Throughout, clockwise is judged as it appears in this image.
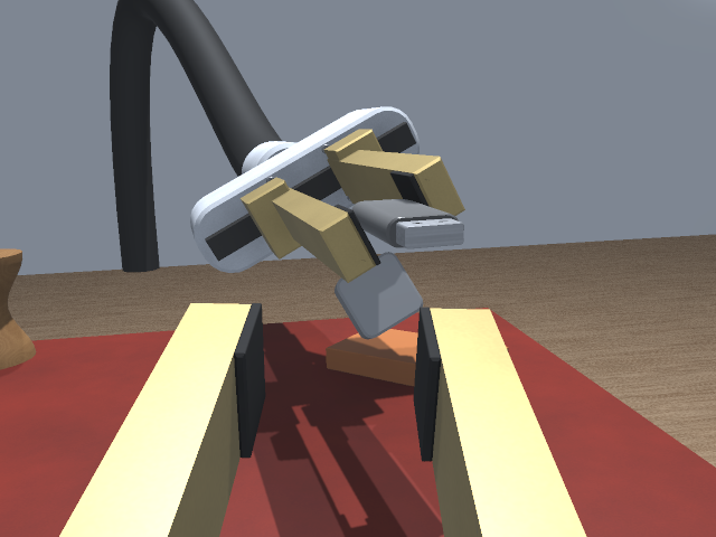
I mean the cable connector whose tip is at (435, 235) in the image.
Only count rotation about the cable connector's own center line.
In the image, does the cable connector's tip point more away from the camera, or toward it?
toward
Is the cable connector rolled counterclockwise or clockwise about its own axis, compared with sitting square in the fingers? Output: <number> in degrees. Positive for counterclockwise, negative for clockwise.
-27
